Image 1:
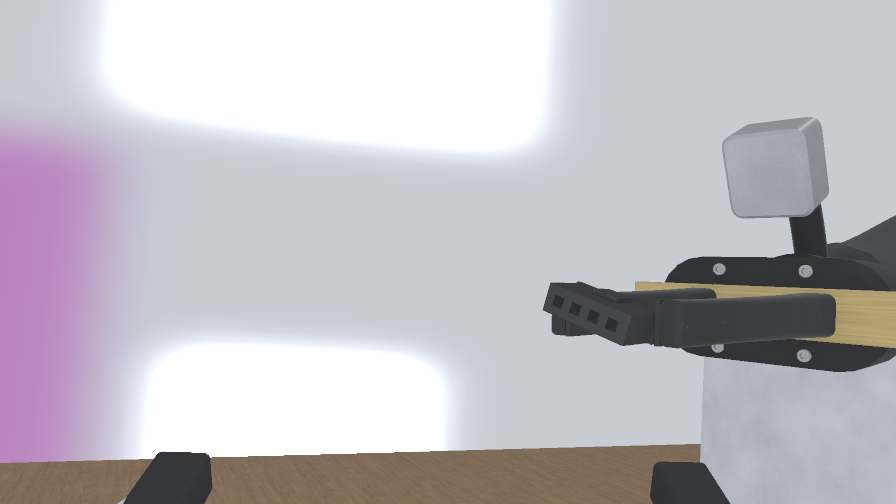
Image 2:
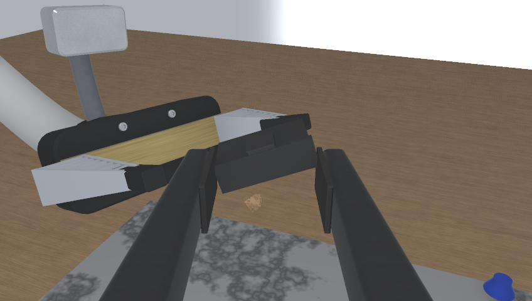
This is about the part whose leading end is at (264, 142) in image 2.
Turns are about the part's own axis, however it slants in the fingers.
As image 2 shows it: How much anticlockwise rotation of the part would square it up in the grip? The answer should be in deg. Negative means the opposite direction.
-16.8
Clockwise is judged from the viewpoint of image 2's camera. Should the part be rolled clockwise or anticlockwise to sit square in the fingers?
clockwise
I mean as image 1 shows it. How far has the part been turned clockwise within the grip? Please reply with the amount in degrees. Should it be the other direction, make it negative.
16.8
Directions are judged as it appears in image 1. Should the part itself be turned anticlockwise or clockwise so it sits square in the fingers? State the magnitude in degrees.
16.8 degrees anticlockwise
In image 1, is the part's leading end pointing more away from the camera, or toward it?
toward
